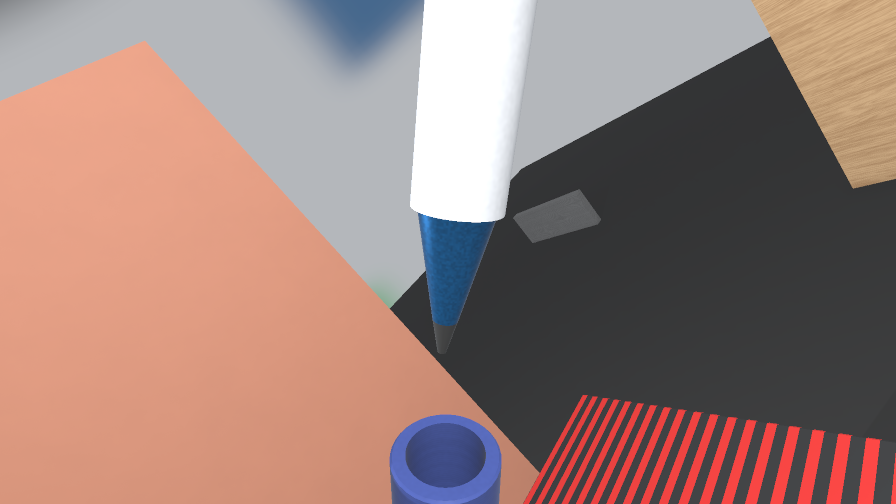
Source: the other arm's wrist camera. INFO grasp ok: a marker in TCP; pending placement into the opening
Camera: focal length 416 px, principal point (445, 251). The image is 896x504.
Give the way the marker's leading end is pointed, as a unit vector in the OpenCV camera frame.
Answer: [-0.10, 0.94, 0.33]

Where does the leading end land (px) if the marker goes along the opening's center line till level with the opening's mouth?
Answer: (442, 462)

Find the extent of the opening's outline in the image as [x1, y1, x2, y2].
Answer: [405, 423, 485, 487]

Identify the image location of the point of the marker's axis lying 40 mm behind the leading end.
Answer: (476, 38)

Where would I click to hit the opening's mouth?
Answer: (445, 452)

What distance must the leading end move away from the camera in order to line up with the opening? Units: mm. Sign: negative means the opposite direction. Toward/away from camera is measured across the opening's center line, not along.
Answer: 2.0

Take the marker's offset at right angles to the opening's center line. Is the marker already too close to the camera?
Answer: Yes

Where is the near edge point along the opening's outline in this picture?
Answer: (445, 487)

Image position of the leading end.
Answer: (441, 351)

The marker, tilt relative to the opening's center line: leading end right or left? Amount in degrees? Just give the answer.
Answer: Left, 6°

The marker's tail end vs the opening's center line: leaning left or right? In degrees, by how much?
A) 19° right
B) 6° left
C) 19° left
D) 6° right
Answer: D

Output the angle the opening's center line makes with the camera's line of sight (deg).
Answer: 44°
